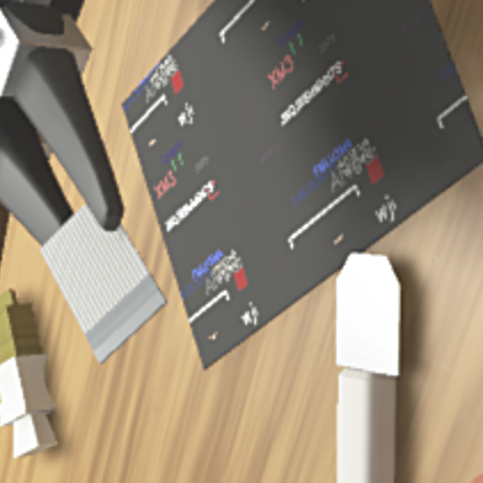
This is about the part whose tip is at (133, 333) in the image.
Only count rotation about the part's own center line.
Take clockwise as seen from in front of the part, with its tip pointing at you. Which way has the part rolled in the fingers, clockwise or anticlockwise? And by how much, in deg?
27 deg clockwise
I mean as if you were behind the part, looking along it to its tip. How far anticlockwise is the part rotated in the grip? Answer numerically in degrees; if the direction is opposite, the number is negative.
+27
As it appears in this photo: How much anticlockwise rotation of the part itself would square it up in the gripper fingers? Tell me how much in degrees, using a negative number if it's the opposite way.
+27
